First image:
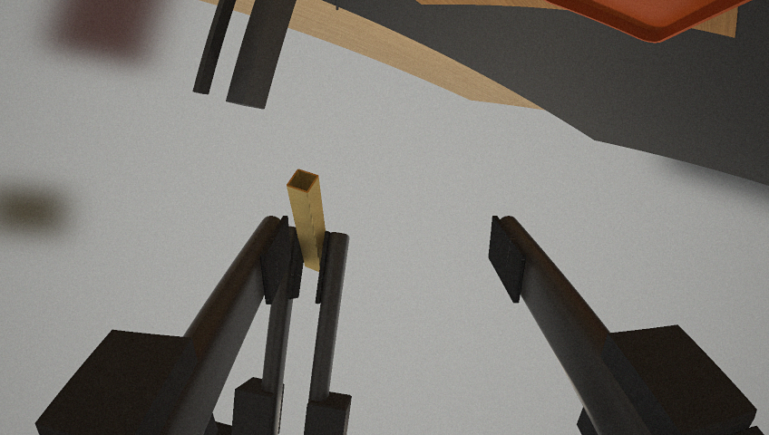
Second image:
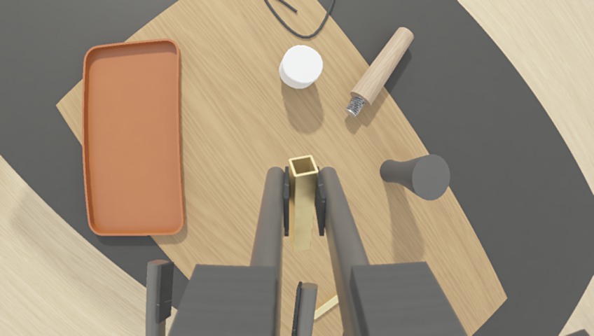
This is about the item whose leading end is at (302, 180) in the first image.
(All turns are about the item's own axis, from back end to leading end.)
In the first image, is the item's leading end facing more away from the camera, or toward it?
Toward

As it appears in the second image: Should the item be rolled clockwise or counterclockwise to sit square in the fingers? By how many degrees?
Clockwise, 14.2°

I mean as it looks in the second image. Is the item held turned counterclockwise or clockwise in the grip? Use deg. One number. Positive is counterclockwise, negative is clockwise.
14.2

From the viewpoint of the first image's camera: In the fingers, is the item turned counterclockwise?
No
